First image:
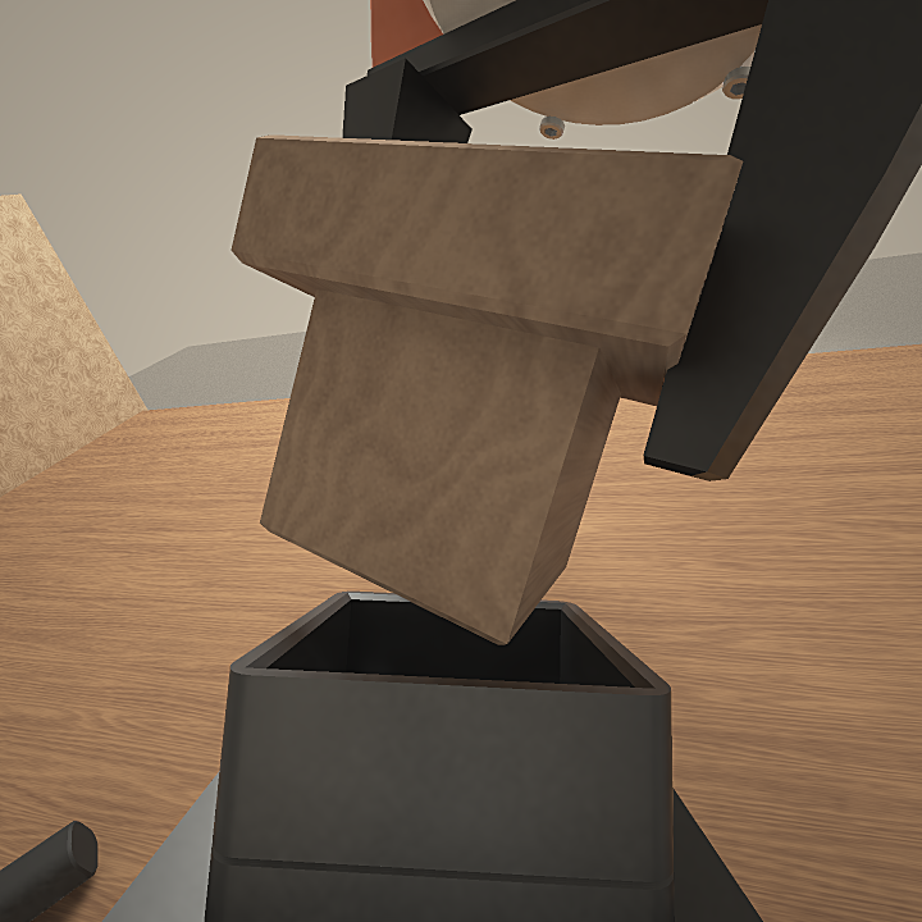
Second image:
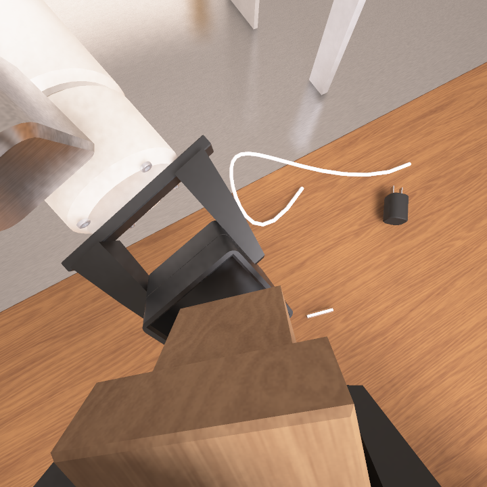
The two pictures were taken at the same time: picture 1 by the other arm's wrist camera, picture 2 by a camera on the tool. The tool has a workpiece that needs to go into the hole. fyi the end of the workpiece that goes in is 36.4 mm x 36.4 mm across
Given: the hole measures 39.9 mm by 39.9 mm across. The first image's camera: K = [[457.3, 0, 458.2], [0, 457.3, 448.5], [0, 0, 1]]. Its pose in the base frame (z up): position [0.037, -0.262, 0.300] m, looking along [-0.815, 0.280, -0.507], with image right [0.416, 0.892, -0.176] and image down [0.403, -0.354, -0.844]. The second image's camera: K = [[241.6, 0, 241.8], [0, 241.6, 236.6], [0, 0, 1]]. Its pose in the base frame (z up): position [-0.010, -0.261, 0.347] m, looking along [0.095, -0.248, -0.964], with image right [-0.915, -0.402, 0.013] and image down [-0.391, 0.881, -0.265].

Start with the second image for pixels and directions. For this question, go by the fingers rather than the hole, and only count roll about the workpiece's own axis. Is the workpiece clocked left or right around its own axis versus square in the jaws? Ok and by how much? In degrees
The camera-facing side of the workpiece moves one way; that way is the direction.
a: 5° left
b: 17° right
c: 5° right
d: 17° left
d

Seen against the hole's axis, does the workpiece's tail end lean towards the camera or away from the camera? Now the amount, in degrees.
Towards, 7°

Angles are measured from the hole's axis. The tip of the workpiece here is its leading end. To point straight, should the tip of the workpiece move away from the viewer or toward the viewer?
toward

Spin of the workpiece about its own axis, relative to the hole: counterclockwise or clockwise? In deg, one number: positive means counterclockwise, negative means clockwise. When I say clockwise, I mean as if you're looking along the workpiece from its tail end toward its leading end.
-21

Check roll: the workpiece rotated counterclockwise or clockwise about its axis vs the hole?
Clockwise

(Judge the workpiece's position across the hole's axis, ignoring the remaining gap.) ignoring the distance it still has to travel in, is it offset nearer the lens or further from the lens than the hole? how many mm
further from the lens, 2 mm

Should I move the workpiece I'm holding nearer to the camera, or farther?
I should move it nearer.

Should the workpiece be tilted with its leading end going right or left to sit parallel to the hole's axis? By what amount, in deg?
Left, 17°

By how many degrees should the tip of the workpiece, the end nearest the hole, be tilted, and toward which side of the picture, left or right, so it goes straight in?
17° to the left

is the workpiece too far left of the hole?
no

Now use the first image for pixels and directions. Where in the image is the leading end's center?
x=432, y=554

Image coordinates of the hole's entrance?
x=453, y=625

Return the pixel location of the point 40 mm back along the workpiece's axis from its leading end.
x=504, y=302

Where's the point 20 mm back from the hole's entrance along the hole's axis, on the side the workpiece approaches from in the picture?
x=459, y=489

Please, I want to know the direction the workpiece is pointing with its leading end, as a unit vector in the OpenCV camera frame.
[-0.27, 0.96, 0.10]

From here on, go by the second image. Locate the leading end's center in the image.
x=244, y=335

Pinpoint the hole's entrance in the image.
x=224, y=320

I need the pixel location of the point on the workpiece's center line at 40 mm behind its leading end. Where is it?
x=238, y=469

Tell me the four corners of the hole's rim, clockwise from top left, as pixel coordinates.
x=150, y=327, x=232, y=257, x=287, y=314, x=218, y=372

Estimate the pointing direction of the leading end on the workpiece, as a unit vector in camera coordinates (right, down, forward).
[0.04, -0.35, 0.94]

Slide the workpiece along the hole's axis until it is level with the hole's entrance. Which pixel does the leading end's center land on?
x=237, y=318

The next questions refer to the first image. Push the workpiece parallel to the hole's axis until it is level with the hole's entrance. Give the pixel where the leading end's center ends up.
x=429, y=618

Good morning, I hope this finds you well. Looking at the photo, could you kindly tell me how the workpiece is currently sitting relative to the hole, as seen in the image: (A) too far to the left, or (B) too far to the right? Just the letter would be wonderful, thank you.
A

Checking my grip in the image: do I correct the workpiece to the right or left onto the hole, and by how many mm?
Right, 4 mm

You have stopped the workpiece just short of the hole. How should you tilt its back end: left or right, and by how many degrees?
Left, 13°

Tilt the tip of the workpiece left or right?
Right

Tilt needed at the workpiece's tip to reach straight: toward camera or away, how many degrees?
Toward, 13°

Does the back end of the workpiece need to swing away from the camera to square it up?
Yes
